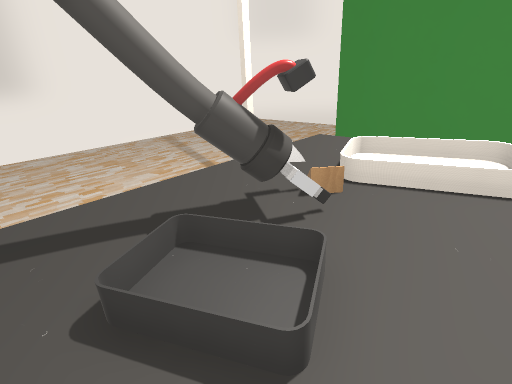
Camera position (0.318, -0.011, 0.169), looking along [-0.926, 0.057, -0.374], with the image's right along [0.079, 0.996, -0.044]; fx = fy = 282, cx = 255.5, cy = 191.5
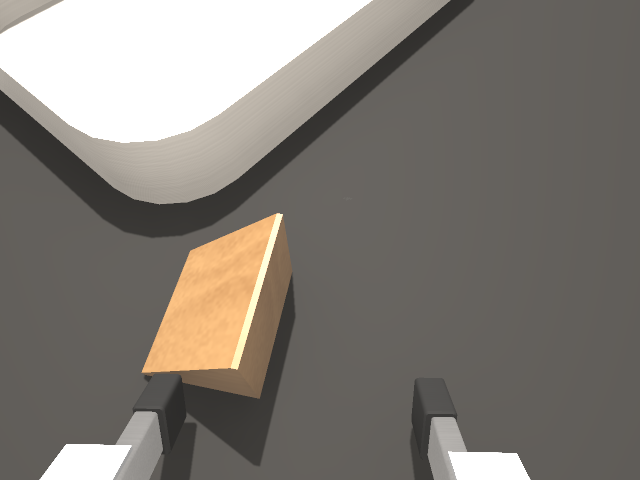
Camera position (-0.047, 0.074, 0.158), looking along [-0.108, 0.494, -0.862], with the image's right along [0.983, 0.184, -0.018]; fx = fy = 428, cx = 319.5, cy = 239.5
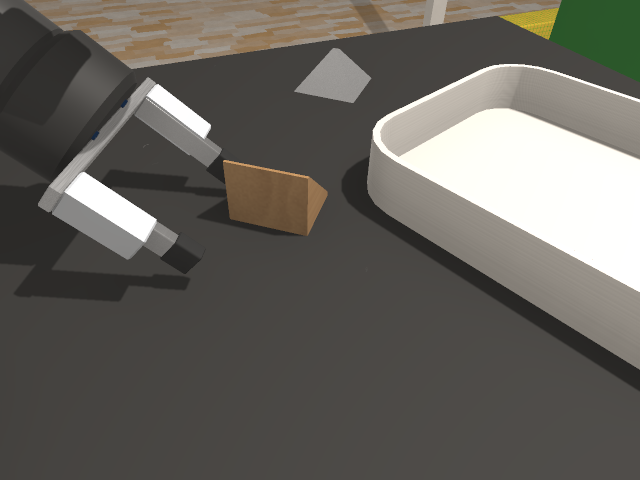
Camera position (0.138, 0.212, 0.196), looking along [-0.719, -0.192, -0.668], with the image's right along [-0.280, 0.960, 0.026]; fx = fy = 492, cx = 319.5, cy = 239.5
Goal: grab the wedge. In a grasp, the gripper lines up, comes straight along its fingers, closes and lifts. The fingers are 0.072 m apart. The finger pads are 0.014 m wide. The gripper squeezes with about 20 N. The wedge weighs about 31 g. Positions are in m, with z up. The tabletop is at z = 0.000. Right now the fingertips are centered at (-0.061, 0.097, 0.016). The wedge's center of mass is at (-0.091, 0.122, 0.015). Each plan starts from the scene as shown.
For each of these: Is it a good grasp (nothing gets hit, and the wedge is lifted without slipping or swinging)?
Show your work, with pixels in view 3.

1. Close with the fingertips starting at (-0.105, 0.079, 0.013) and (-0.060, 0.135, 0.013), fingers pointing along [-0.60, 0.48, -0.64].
Open fingertips: (221, 170) and (279, 231)
Their height above the table: 0.013 m
Way in: clear.
The fingers overlap it by 0.022 m from their tips.
They meet a corner or a slope.
That's too steep for friction to hold.
Answer: No

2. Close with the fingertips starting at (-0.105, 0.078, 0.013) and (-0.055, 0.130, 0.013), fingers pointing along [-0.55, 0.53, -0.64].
Open fingertips: (219, 170) and (266, 234)
Their height above the table: 0.013 m
Way in: clear.
The fingers overlap it by 0.015 m from their tips.
They meet a corner or a slope.
That's too steep for friction to hold.
Answer: No
